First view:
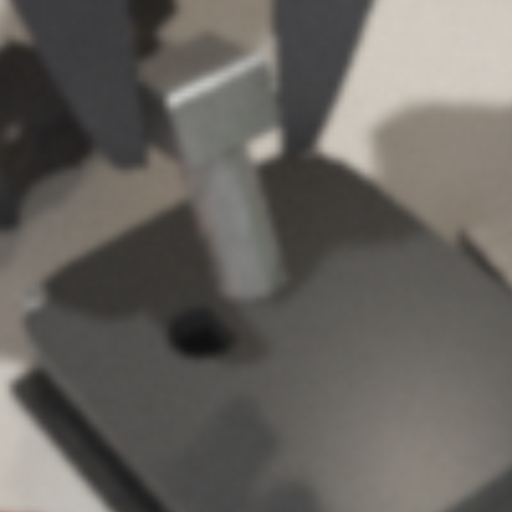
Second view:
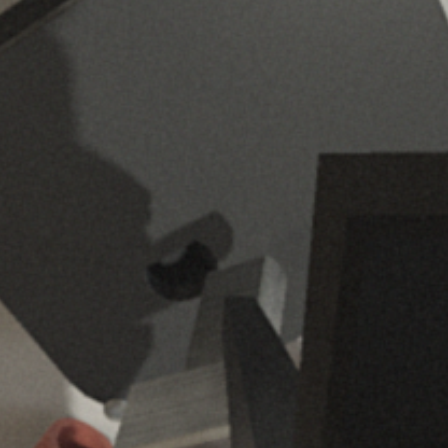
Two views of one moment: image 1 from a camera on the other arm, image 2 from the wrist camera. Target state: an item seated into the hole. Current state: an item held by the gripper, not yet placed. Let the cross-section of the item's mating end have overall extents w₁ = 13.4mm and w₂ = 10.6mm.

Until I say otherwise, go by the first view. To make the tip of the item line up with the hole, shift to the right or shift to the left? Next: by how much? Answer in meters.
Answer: Left, 0.0106 m

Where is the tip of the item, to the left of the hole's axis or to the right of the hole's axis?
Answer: Right

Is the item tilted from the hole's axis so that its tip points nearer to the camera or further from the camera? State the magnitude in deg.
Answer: Nearer, 12 deg

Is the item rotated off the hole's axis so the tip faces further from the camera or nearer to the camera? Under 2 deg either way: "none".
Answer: Nearer

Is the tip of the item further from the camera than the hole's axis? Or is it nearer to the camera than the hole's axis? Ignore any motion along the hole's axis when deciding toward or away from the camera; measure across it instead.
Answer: Nearer

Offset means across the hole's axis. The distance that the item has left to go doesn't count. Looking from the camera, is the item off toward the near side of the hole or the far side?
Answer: Near side

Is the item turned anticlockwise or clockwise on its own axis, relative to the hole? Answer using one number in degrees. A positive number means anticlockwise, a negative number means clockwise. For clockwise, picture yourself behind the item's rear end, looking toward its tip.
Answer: -3

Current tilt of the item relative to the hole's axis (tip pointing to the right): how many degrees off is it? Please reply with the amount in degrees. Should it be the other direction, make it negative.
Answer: +8

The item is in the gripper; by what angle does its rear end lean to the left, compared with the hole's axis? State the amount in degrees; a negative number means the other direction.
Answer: +8

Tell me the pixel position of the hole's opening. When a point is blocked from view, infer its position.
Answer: (203, 331)

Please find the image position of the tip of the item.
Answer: (254, 281)

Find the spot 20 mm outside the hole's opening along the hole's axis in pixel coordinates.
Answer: (192, 258)

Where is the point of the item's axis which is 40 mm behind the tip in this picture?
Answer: (196, 88)

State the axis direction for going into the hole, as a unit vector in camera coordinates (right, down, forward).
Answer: [0.07, 0.62, 0.78]

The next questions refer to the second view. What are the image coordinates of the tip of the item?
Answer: (246, 278)

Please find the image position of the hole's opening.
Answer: (181, 270)

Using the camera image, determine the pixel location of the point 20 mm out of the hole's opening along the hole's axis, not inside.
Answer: (185, 325)

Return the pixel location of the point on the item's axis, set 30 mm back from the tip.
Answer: (222, 406)

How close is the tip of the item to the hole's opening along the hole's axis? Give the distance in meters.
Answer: 0.0221 m

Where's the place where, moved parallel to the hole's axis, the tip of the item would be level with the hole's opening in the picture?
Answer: (234, 221)

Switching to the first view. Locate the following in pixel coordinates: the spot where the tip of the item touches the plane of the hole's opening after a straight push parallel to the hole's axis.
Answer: (262, 363)

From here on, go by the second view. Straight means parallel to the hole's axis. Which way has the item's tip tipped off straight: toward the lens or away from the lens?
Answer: Toward the lens, by 7°.

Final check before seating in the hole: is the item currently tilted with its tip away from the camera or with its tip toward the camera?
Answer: It is tilted with its tip 7° toward the camera.
